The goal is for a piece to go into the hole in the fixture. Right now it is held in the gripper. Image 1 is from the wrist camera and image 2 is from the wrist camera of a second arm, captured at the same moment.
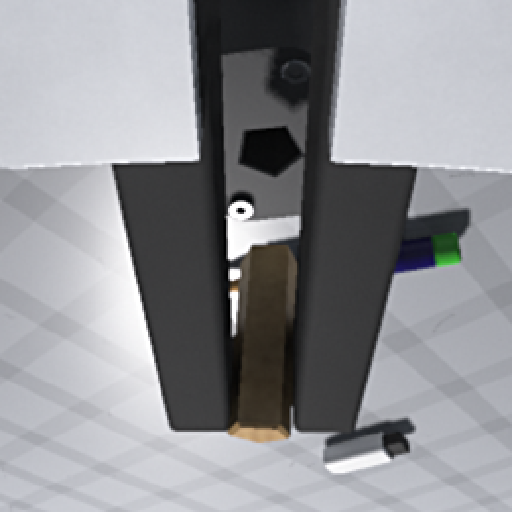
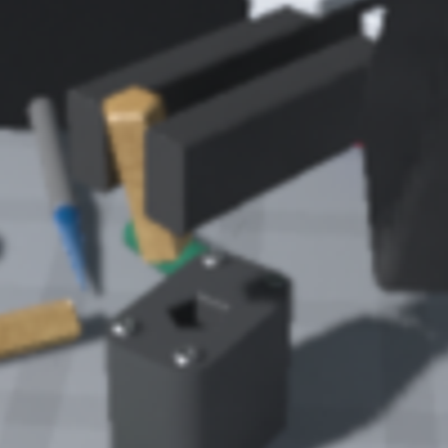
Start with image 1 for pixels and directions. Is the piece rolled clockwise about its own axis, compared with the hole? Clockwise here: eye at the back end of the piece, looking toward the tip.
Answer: Yes

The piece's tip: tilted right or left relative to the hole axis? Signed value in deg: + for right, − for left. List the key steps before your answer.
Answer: Tip at (270, 256)
30 mm back along its center line: (261, 392)
If it were straight, that would be at (270, 378)
The difference has a component of 8.7 px left
At about 5.43 px/mm, that's 8.7 / 5.43 = 1.6 mm
Its back end leans asin(1.6 / 30) = 3° that way, so its tip points right
So: 3

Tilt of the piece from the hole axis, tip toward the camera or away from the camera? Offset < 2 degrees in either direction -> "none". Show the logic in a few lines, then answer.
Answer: If it were straight, the piece would be seen about 47° from end-on
It's seen about 58° from end-on
Its back end leans 58 - 47 = 11° away from the camera, so its tip points toward the camera
So: Toward

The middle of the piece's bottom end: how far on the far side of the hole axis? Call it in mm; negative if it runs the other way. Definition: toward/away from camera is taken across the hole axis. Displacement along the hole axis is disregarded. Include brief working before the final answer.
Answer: Image 1: tip at (270, 256), hole at (269, 150)
Image 2: tip at (164, 248), hole at (196, 312)
Let g be the gap along the axis, d the offset away from image 1's camera, and s the offset to the right in image 1
s ≈ 0.1 mm
In image 1 it looks 21.9 mm out along the axis: 0.62 g + 0.78 d = 21.9
In image 2 it looks 14.0 mm out along the axis: 0.81 g - 0.41 d - 0.41 s = 14.0
Solving: g = 22.5 mm, d = 10.2 mm
So: 10.2
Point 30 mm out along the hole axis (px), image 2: (196, 202)
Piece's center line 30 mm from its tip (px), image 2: (137, 136)
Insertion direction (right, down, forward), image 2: [0.01, 0.87, 0.50]
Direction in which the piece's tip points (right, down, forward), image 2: [0.18, 0.80, 0.57]
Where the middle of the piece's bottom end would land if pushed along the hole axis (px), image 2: (165, 330)
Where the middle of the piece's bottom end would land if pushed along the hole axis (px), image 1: (270, 184)

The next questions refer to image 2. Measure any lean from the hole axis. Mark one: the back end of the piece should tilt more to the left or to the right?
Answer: right

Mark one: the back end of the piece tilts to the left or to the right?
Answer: left

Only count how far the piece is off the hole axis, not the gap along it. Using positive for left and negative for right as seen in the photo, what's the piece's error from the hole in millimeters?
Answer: +7.2 mm

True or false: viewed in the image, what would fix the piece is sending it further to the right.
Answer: True
